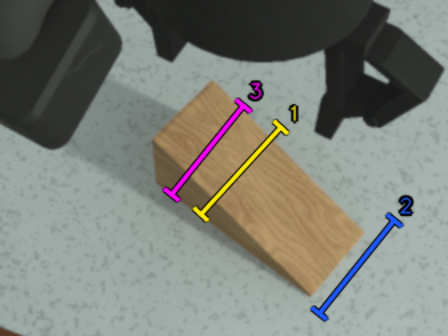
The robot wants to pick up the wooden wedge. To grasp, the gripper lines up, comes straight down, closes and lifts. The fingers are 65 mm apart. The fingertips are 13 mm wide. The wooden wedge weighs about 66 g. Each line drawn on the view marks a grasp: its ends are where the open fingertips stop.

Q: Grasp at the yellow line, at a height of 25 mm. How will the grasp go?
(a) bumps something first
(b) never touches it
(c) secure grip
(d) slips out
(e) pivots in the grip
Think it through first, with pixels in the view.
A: Open fingertips: (200, 214) and (280, 127)
Way in: clear.
The fingers overlap it by 7 mm from their tips.
Width at the pads: 45 mm
Once gripped, the pads press on it head-on.
Weight: about 66 g
Center of mass: (237, 178), 2 mm horizontally from the middle of where it's gripped
The pads can hold that.
Answer: c
